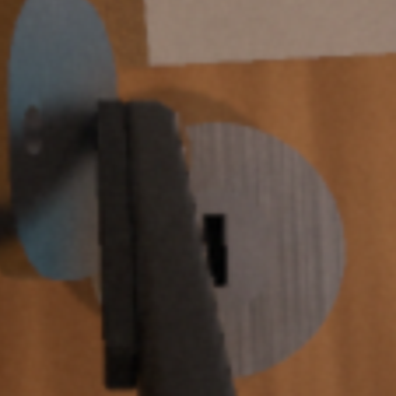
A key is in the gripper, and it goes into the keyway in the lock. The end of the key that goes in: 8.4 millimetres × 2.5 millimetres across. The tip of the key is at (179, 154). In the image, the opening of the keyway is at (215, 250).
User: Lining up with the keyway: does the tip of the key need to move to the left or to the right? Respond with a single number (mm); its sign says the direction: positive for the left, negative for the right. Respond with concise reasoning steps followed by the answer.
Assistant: Tip at (179, 154), keyway at (215, 250)
Gap along the axis ≈ 32.2 mm
Pushed straight in, it lands at (192, 175)
Its miss has a component of 22.7 px to the left
Scale that way ≈ 8.49 px/mm
Offset = 22.7 / 8.49 = 2.7 mm
=> -2.7
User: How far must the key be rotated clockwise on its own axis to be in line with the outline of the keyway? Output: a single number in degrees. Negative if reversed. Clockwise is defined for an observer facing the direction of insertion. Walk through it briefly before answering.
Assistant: Across its tip, its midline runs from (179, 142) to (179, 166)
Matched to the keyway, that would run from (178, 142) to (179, 166)
So it's rolled about 2° clockwise
=> -2
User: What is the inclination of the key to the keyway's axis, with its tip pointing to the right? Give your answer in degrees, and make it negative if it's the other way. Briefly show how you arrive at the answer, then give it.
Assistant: Tip at (179, 154)
30 mm back along its center line: (65, 137)
If it were straight, that would be at (162, 127)
The difference has a component of 97.8 px to the left
At about 11.68 px/mm, that's 97.8 / 11.68 = 8.4 mm
Its tail end leans asin(8.4 / 30) = 16° that way, so its tip points to the right
=> +16
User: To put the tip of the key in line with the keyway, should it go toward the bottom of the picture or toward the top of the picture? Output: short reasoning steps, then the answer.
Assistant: Tip at (179, 154), keyway at (215, 250)
Gap along the axis ≈ 32.2 mm
Pushed straight in, it lands at (192, 175)
Its miss has a component of 75.0 px toward the top of the picture
Scale that way ≈ 8.46 px/mm
Offset = 75.0 / 8.46 = 8.9 mm
=> Down
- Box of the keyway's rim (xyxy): [202, 213, 228, 287]
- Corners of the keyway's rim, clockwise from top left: (202, 214), (225, 213), (228, 286), (205, 287)
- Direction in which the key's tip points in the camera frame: [0.39, 0.05, 0.92]
